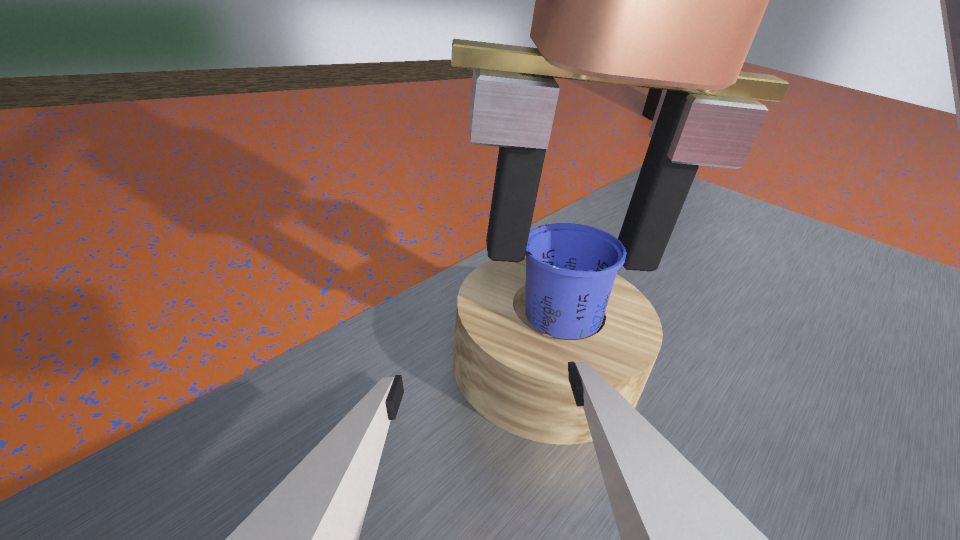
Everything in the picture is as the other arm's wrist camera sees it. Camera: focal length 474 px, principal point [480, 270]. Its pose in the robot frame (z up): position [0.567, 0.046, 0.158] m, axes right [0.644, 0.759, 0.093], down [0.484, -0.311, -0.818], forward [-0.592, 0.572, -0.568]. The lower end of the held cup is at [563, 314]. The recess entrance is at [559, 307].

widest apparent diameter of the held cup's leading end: 77 px
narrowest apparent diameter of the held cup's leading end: 45 px

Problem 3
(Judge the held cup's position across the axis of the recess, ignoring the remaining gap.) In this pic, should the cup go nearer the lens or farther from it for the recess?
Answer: Farther

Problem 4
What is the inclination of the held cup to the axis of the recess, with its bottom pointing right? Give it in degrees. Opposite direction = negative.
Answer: 4.4

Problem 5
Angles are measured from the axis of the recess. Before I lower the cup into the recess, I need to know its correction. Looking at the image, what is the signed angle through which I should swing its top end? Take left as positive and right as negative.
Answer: -4.4°

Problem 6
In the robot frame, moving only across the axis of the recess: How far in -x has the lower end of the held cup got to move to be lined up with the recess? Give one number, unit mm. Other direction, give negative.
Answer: 5.4

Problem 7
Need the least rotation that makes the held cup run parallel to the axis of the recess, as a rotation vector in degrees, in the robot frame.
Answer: [-1, 5, 0]
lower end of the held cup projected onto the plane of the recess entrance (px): [562, 318]
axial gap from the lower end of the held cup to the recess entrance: 1.9 mm
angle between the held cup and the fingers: 6.3 degrees
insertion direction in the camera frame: [-0.09, 0.82, 0.57]
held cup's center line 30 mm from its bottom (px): [573, 250]
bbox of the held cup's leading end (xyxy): [525, 293, 601, 339]

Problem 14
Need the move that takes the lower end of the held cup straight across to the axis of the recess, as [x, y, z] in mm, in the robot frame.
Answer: [-5.4, 3.9, 0.0]
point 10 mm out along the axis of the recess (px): [563, 289]
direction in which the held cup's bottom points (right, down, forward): [-0.03, 0.85, 0.52]

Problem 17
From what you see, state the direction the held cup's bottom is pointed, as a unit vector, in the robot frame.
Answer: [0.08, 0.01, -1.00]
